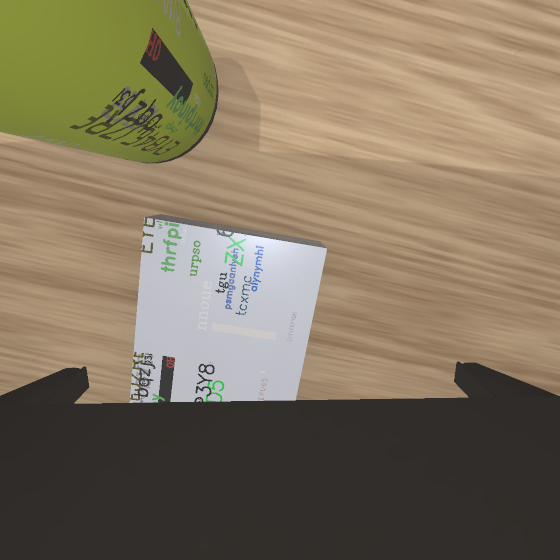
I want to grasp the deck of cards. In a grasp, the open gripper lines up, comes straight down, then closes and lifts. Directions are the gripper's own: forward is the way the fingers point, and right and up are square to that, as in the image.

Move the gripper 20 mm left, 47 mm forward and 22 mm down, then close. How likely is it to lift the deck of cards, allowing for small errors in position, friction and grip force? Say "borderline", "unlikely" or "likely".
likely

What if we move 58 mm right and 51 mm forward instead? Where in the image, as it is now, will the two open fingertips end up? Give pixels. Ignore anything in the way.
(293, 311) and (529, 308)

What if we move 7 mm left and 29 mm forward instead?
(111, 334) and (394, 331)
